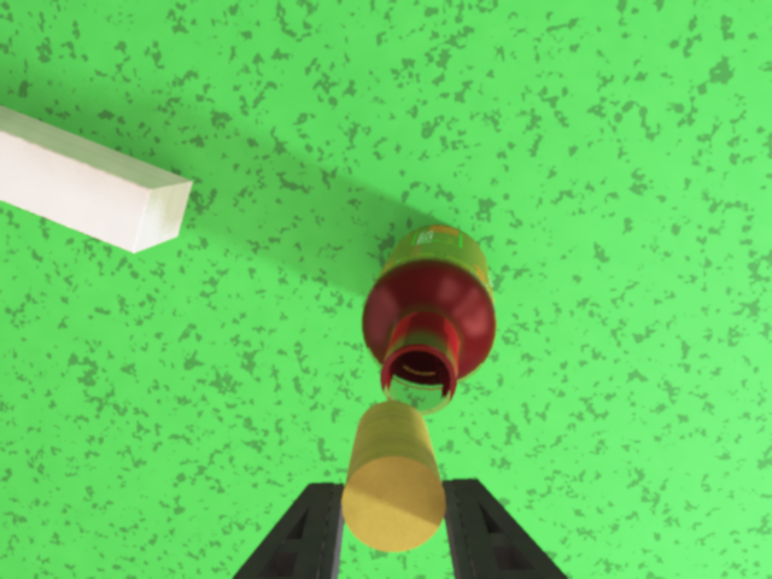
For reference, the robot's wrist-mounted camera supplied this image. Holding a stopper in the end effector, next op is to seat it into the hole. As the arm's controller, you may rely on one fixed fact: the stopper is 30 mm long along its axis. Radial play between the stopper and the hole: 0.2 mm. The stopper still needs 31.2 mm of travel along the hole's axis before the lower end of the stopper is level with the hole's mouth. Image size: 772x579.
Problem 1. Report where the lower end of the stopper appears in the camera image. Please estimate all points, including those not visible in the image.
(391, 434)
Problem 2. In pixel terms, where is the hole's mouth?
(418, 380)
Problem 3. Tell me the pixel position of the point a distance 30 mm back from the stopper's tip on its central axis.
(393, 503)
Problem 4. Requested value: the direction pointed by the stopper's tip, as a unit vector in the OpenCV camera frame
[0.00, -0.18, 0.98]
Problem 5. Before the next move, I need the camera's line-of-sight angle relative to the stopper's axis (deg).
23°
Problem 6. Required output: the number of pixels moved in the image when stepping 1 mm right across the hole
3.7
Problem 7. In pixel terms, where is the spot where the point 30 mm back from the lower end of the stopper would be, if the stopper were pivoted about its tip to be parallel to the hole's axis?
(373, 513)
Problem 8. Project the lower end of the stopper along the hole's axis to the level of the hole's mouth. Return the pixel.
(404, 380)
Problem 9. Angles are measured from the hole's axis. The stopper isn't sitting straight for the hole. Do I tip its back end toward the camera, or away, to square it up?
Away
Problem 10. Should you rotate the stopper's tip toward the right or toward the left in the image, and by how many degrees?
Toward the right, 6°
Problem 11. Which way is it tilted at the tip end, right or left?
left
